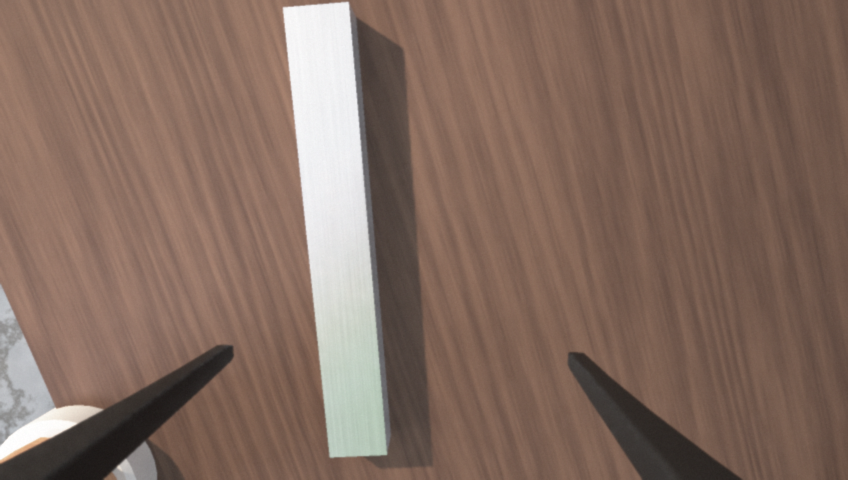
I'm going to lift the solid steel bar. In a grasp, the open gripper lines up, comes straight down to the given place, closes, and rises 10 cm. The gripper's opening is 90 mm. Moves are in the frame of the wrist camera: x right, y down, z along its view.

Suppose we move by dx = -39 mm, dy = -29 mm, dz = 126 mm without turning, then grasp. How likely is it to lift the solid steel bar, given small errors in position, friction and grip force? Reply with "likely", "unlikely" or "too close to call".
likely

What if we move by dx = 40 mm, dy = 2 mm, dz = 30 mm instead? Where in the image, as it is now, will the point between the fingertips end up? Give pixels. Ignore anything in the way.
[522, 338]

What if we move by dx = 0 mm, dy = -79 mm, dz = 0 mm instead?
[398, 61]

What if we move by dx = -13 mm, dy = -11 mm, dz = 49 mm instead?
[371, 292]

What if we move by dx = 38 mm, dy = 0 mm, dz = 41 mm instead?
[509, 325]

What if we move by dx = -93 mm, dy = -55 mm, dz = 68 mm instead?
[189, 182]

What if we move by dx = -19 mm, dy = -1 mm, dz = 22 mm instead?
[342, 335]

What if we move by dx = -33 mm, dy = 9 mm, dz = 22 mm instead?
[298, 366]
